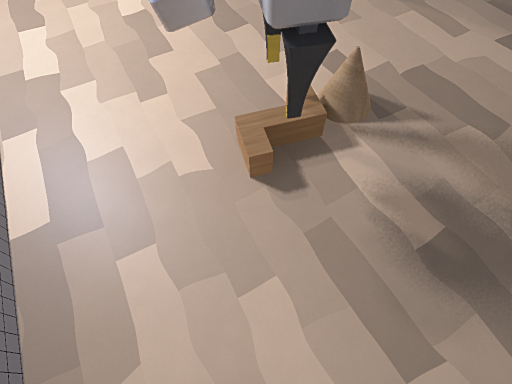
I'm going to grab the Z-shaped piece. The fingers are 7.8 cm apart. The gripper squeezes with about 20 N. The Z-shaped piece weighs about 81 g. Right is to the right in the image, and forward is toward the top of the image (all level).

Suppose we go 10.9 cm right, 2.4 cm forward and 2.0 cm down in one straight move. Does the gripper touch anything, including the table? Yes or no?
Yes
